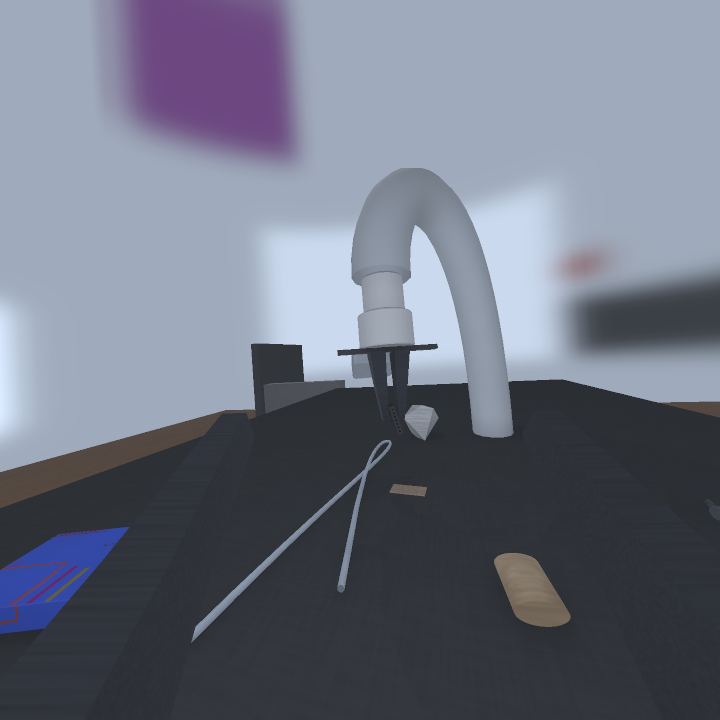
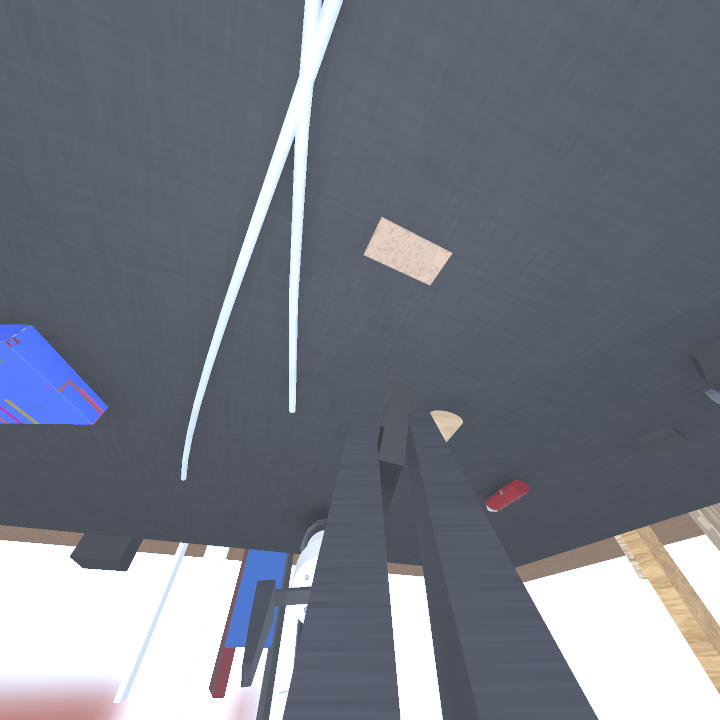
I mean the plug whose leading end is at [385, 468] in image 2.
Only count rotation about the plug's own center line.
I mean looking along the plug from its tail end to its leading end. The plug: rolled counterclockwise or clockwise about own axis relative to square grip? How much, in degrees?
Clockwise, 14°
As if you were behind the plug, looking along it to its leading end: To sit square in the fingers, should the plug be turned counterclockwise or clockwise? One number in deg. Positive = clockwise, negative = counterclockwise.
-14
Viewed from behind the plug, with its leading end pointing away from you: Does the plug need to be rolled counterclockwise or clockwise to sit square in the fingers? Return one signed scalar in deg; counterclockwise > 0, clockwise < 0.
14
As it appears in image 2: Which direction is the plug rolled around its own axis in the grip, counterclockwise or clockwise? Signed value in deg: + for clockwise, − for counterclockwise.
14
